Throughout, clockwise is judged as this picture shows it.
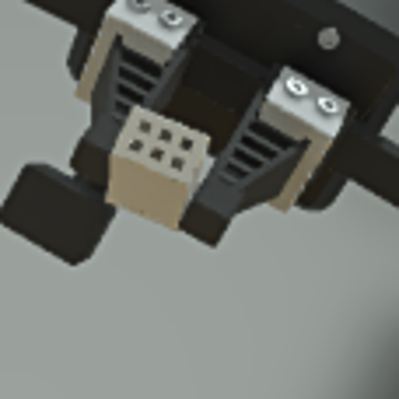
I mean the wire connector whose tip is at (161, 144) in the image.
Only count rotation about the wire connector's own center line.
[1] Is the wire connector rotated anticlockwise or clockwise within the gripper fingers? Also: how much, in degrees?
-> anticlockwise, 5°
